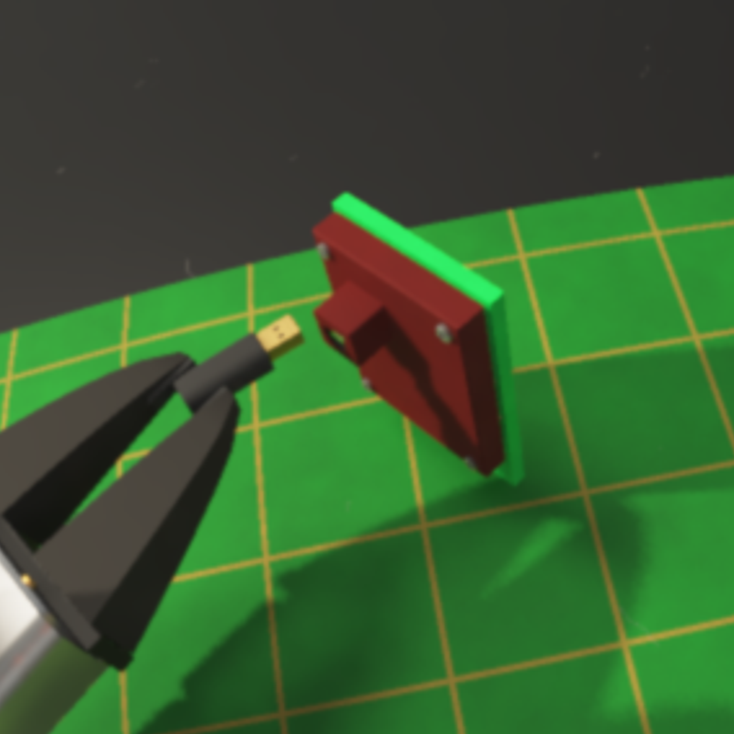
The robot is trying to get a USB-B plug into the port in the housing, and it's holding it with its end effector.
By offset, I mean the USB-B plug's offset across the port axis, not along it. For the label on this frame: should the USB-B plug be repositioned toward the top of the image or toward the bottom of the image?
Bottom
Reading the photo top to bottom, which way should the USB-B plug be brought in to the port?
Toward the bottom
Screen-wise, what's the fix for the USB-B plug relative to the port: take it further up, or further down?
Take it further down on the screen.
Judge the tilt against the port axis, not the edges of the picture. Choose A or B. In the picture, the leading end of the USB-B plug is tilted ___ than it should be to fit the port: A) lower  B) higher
A
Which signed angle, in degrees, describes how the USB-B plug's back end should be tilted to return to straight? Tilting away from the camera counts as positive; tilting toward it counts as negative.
-10°
